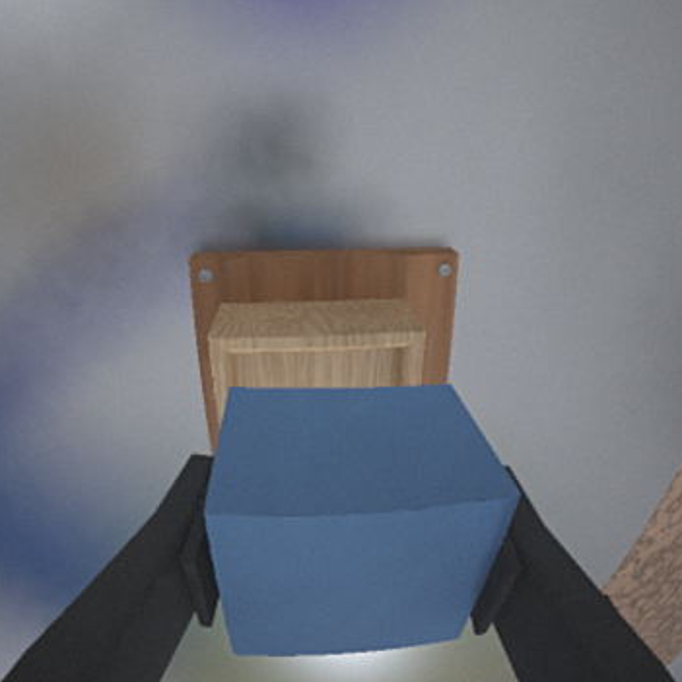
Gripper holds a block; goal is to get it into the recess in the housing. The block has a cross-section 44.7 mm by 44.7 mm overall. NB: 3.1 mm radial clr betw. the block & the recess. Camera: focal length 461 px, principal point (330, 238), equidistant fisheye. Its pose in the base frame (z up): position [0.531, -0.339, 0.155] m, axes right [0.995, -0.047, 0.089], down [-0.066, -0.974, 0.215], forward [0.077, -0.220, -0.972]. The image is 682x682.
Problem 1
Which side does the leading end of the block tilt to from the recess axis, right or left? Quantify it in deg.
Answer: 0°
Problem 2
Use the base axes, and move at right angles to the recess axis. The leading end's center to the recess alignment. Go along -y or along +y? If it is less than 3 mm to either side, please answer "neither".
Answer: -y
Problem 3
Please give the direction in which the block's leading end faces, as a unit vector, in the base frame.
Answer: [0.00, 0.00, -1.00]
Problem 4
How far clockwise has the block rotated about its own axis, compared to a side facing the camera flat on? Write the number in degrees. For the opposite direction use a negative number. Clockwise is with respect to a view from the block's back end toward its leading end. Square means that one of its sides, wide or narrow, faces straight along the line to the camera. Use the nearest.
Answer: +9
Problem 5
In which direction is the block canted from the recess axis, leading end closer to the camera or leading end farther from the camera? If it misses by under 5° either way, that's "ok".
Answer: ok
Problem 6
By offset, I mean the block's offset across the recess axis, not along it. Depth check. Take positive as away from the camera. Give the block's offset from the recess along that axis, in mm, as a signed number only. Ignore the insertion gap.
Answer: -15.2
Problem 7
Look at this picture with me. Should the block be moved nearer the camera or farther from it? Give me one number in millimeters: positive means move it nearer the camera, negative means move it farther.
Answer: -15.2 mm
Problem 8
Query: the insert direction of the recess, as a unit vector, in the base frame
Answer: [0.00, 0.00, -1.00]
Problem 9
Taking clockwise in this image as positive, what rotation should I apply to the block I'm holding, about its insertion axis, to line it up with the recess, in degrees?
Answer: -2°
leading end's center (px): (337, 471)
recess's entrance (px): (319, 425)
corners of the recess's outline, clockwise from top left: (229, 355), (405, 349), (394, 479), (244, 486)
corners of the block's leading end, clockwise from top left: (229, 386), (450, 383), (420, 528), (241, 535)
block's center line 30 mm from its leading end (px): (355, 579)
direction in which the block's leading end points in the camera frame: [-0.09, -0.22, 0.97]
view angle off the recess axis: 36°
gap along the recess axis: 39.5 mm
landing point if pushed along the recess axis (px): (323, 383)
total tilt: 0°
